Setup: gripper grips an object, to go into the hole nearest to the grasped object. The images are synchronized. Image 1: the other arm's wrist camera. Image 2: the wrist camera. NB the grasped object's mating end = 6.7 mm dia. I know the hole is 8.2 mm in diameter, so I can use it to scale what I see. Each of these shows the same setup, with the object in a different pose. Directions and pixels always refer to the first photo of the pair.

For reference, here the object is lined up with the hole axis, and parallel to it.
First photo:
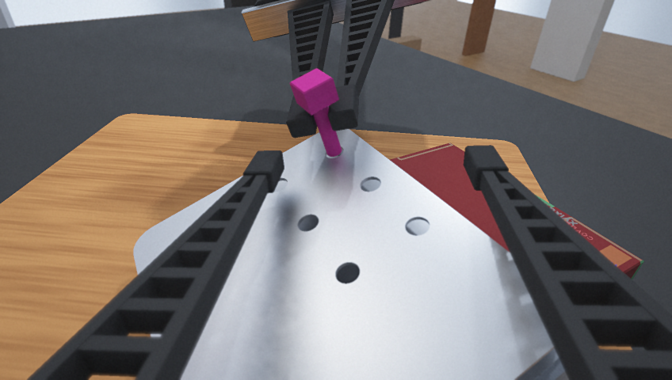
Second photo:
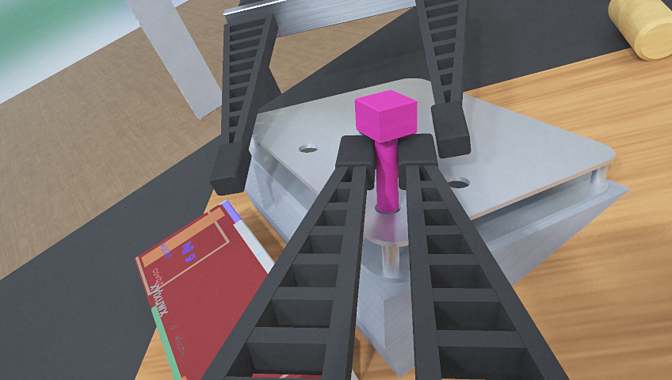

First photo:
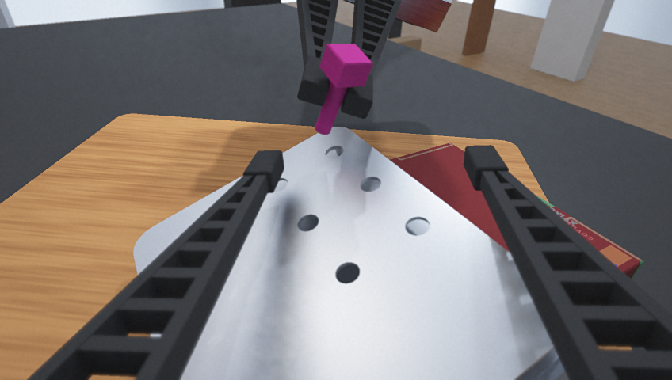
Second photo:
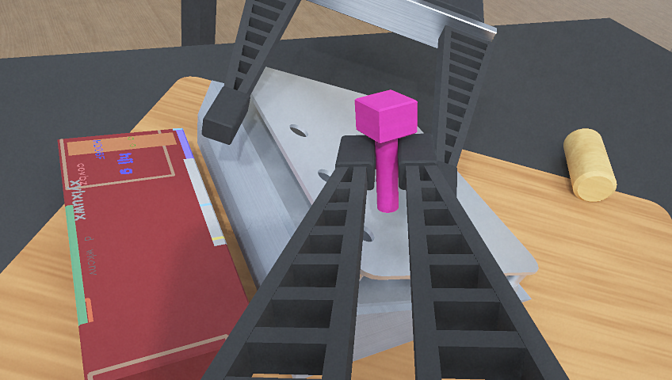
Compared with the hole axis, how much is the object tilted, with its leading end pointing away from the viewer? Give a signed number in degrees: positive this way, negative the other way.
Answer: 10
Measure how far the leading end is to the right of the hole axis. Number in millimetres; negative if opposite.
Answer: -2
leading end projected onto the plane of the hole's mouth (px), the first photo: (330, 152)
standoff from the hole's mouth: 12 mm
